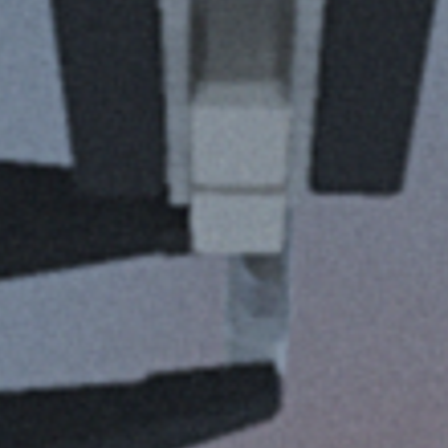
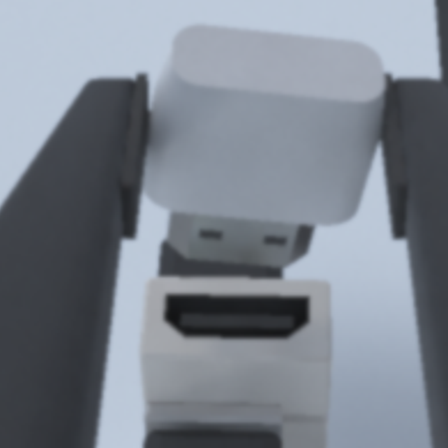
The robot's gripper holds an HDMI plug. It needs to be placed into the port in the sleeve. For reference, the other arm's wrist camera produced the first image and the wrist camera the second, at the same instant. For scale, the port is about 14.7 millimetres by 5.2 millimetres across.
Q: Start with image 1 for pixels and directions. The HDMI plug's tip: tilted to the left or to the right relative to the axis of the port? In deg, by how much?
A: 0 deg

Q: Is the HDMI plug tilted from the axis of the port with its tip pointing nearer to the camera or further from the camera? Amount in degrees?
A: nearer, 9 deg

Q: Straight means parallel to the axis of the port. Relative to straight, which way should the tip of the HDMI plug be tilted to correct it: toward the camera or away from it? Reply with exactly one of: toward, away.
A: away
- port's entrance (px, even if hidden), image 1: (238, 181)
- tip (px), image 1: (260, 227)
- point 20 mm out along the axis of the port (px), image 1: (236, 288)
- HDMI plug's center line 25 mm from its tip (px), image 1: (256, 321)
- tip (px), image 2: (237, 245)
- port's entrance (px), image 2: (236, 316)
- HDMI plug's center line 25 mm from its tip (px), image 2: (276, 70)
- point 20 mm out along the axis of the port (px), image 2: (234, 188)
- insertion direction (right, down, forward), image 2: [0.00, 0.76, 0.65]
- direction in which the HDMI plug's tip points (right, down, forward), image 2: [-0.15, 0.75, 0.64]
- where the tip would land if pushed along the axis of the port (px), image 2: (237, 293)
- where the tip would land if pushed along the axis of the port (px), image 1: (262, 181)

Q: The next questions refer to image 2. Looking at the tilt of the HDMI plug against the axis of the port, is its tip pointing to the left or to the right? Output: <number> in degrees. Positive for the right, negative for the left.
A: -9

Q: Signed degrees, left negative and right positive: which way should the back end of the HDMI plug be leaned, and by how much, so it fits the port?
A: -9°

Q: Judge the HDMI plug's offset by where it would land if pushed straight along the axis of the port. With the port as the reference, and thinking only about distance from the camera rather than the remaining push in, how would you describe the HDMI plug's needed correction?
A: Closer to the camera

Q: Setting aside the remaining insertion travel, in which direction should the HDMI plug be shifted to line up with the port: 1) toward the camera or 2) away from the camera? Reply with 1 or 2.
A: 1
